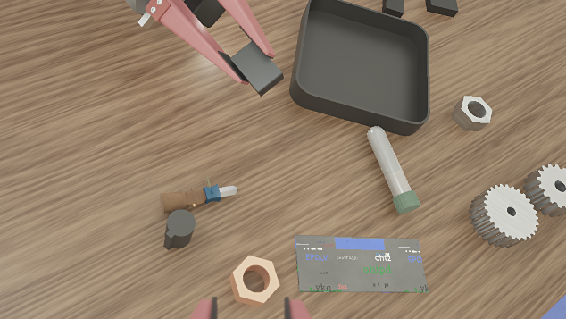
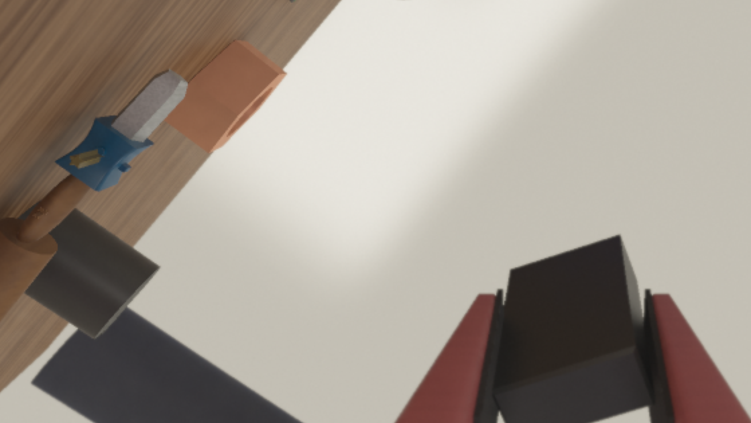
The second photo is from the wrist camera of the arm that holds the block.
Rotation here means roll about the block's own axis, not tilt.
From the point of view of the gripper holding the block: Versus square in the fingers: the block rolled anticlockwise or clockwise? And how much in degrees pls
19° anticlockwise
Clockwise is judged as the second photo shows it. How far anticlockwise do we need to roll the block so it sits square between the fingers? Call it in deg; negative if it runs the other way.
-19
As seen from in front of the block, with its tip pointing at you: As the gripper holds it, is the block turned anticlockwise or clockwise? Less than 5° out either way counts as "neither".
clockwise
